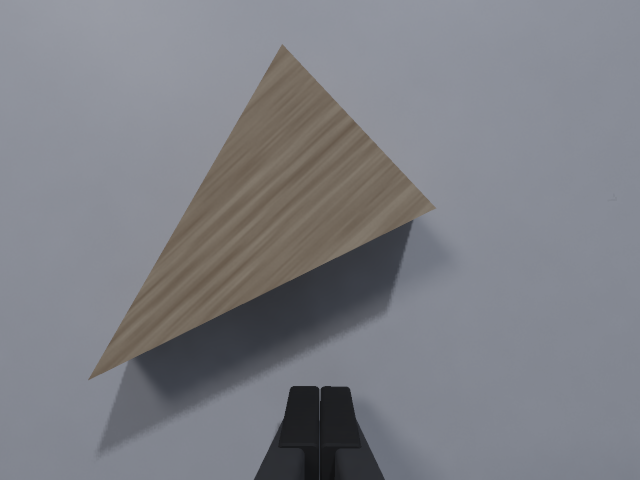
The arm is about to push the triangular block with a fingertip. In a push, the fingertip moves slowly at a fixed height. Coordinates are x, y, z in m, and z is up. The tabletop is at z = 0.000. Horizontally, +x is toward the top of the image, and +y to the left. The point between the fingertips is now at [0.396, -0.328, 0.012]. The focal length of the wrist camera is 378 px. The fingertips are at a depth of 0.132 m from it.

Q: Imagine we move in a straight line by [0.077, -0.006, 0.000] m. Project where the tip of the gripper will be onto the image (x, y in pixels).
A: [337, 203]

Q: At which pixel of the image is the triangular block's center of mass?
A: [273, 213]

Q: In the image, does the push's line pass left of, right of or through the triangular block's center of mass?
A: Right of it

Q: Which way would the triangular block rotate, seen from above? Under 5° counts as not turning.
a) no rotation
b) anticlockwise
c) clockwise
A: b

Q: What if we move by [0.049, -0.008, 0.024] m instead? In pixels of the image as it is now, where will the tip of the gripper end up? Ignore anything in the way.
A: [347, 290]
